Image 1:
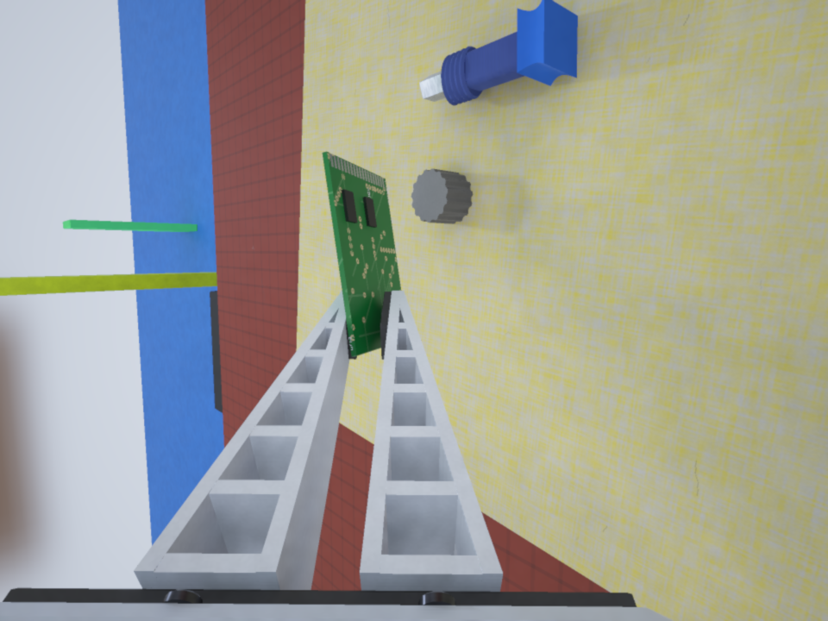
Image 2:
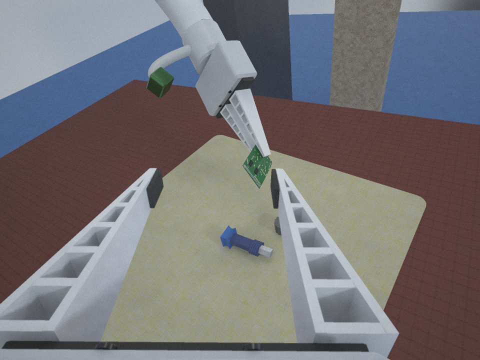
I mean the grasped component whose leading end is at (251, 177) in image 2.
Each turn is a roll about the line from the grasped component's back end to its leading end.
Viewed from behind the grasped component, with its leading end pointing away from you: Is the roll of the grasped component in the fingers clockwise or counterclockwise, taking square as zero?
counterclockwise
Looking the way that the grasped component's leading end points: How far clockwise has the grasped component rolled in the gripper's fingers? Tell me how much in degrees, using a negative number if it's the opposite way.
-20
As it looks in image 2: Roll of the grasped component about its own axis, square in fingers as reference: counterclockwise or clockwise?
clockwise
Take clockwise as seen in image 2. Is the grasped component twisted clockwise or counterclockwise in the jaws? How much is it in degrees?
20° clockwise
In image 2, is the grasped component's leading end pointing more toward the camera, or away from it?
toward
